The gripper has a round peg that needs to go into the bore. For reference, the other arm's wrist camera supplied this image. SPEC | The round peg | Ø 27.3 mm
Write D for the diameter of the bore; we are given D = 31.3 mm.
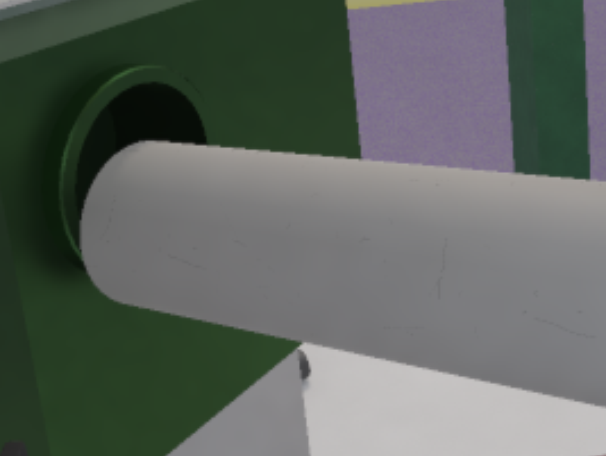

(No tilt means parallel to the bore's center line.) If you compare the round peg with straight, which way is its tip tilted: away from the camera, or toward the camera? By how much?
Away from the camera, 3 degrees

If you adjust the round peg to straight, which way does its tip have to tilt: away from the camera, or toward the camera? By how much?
Toward the camera, 3 degrees

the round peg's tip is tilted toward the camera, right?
no

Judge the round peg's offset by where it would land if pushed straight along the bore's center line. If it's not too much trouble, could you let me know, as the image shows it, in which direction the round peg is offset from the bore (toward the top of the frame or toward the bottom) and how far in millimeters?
Toward the bottom of the frame, 8.2 mm

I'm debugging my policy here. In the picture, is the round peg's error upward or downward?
Downward

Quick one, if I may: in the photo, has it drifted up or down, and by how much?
Down, 8.2 mm

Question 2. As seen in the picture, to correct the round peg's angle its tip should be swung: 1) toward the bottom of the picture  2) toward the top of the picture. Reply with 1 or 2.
2

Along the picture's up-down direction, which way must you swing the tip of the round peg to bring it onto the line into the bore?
Upward
